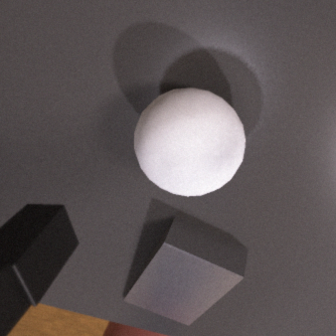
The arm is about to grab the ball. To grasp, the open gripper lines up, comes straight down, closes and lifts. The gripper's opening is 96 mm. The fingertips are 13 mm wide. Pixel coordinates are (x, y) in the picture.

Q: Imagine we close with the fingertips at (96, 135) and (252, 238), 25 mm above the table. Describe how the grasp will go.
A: A finger catches its edge, and pushes it aside.
